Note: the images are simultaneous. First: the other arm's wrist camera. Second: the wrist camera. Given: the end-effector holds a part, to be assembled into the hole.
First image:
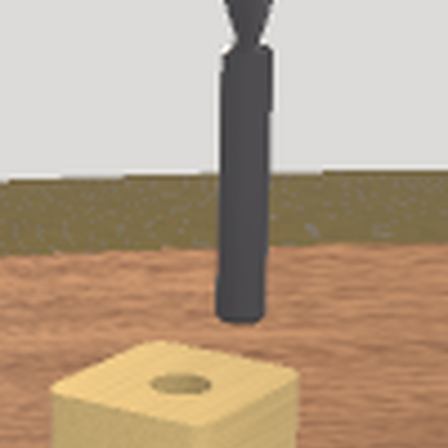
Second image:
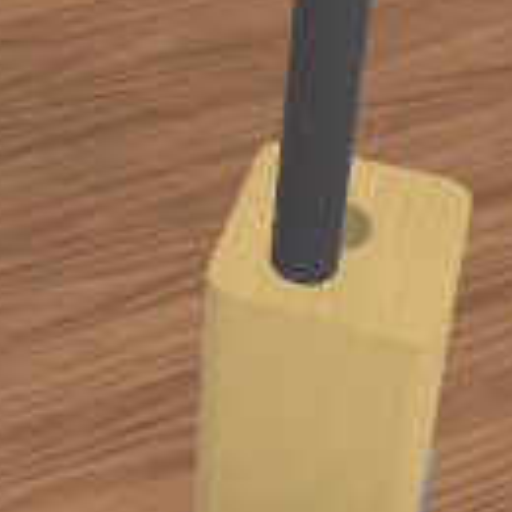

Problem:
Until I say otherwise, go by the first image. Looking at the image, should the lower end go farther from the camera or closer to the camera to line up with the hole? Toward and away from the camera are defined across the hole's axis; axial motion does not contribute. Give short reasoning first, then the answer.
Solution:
The first image: lower end at (240, 319), hole at (181, 384)
The second image: lower end at (303, 264), hole at (334, 224)
Let g be the gap along the axis, d the offset away from the first image's camera, and s the offset to the right in the first image
s ≈ 8.8 mm
In the first image it looks 10.3 mm out along the axis: 0.94 g + 0.33 d - 0.01 s = 10.3
In the second image it looks -4.9 mm out along the axis: 0.76 g - 0.6 d - 0.26 s = -4.9
Solving: g = 6.6 mm, d = 12.7 mm
Answer: Closer
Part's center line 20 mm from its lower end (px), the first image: (243, 193)
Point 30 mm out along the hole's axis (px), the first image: (183, 189)
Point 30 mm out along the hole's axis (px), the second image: (357, 22)
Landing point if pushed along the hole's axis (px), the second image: (299, 307)
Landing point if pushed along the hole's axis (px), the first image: (239, 358)

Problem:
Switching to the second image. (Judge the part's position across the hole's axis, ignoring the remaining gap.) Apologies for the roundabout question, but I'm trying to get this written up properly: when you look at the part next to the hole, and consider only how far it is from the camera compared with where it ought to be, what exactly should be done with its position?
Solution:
Move it farther from the camera

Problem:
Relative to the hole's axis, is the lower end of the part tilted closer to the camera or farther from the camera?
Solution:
Farther

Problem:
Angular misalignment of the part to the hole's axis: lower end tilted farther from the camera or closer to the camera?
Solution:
Farther
